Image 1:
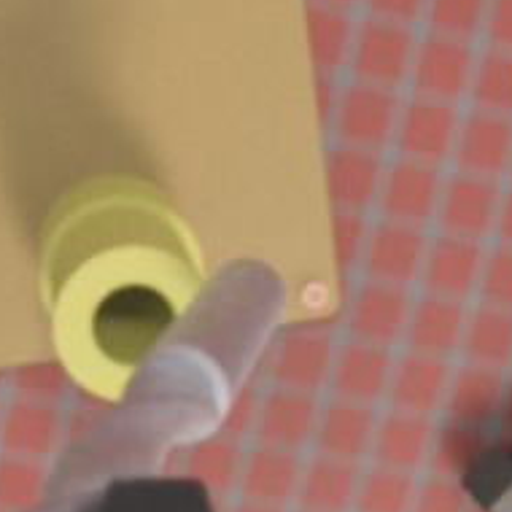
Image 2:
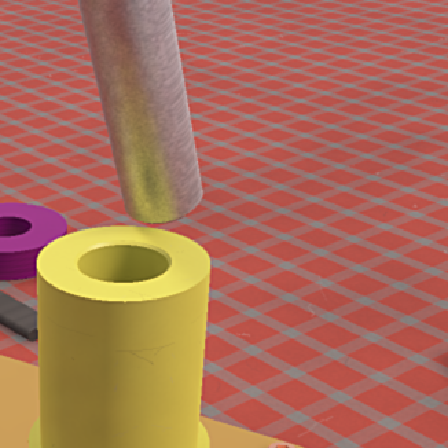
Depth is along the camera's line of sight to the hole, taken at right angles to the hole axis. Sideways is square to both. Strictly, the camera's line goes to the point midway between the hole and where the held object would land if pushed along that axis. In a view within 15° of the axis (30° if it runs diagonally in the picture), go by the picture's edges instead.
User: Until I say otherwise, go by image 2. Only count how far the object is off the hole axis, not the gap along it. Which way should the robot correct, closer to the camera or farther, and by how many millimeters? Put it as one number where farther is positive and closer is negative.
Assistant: -17.9 mm

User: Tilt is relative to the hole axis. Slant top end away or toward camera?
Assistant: away

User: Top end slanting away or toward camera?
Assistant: toward

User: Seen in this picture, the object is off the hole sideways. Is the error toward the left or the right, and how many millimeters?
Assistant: Toward the right, 6.1 mm

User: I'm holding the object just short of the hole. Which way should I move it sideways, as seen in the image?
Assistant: Left.

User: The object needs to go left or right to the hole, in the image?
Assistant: Left

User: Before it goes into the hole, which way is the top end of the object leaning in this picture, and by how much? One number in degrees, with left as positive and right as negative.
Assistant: 11°

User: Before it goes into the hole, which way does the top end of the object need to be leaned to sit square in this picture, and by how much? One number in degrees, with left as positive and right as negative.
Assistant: -11°

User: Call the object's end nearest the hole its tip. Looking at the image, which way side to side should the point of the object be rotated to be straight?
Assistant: Left
